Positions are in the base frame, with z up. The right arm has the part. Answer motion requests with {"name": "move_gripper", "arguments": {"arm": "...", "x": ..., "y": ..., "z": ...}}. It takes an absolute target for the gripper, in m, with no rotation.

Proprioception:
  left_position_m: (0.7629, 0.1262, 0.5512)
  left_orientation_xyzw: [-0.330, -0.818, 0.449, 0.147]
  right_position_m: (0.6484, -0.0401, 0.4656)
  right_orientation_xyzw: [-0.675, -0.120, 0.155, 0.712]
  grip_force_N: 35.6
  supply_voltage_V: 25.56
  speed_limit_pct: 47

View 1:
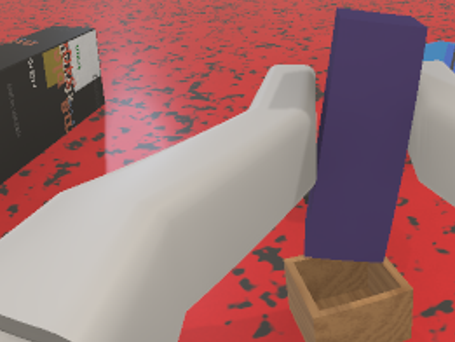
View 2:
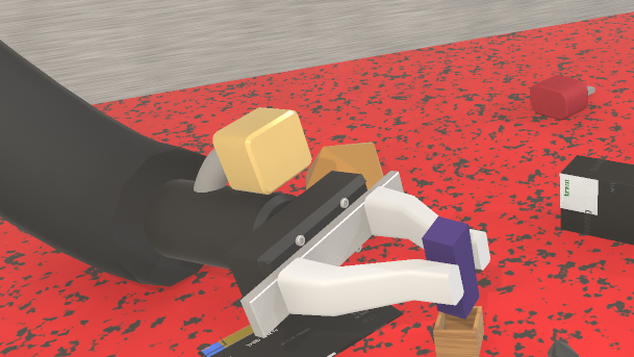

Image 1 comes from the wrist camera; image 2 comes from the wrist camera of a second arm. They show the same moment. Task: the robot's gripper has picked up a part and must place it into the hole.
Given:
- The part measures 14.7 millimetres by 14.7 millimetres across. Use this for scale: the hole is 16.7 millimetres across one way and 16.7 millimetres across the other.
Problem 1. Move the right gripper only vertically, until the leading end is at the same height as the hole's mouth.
{"name": "move_gripper", "arguments": {"arm": "right", "x": 0.6484, "y": -0.0401, "z": 0.4567}}
